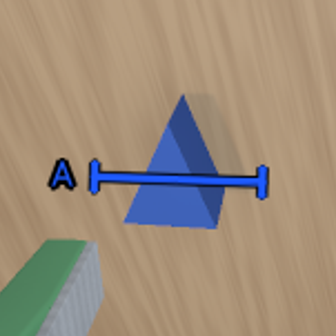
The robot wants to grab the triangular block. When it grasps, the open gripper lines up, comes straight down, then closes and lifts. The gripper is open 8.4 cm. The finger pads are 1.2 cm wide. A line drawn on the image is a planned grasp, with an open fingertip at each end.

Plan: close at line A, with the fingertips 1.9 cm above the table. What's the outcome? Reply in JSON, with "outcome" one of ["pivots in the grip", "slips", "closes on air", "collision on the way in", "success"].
{"outcome": "success"}
